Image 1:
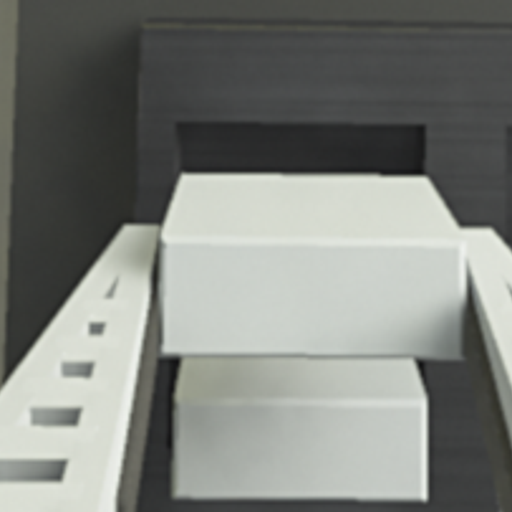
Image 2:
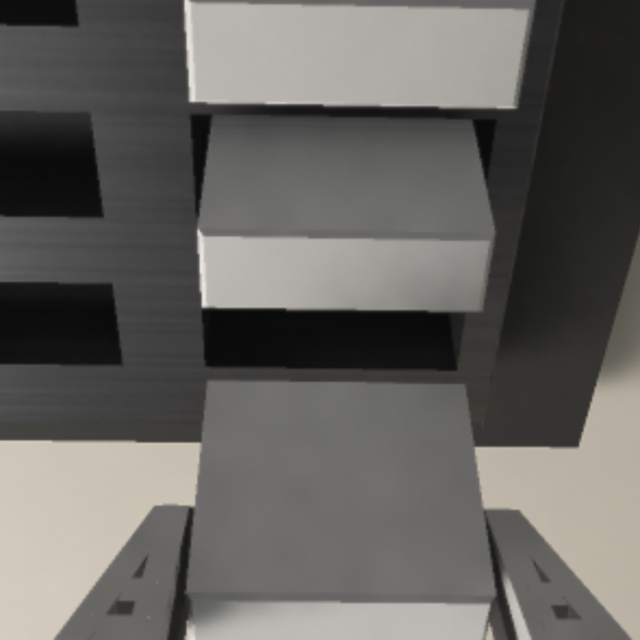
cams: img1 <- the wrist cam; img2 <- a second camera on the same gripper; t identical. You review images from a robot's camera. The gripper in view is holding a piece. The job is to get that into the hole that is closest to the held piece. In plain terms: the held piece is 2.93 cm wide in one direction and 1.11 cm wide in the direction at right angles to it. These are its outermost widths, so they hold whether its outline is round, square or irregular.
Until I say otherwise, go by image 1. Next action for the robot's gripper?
It's lined up and straight, so guide it straight in.
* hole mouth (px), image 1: (299, 182)
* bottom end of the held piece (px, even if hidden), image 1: (303, 222)
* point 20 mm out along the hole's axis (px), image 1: (305, 224)
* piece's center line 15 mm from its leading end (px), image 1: (308, 262)
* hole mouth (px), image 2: (333, 329)
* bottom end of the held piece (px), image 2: (334, 409)
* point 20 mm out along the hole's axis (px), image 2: (335, 462)
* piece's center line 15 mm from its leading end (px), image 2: (337, 525)
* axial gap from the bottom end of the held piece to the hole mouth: 13.8 mm
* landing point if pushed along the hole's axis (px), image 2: (332, 321)
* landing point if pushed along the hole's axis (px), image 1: (300, 193)
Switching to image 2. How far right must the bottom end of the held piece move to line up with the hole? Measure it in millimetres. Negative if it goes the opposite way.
0.0
